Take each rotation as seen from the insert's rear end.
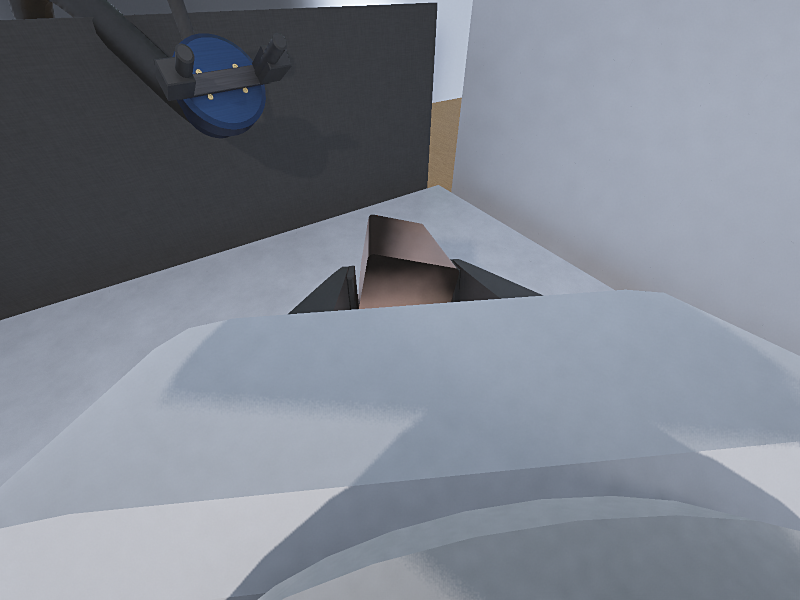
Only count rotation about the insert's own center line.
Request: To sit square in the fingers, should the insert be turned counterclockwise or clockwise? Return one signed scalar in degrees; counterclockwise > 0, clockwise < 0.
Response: 14

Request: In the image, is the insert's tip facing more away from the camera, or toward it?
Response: Away
